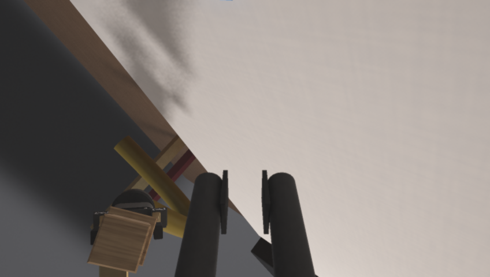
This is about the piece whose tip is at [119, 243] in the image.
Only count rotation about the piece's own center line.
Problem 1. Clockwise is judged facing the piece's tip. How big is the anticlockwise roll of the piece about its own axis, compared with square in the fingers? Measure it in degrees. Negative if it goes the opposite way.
-18.1
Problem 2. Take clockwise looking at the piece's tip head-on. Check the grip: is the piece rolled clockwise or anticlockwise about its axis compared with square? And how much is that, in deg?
18.1° clockwise
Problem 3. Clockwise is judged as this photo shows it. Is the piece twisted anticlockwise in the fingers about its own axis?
No
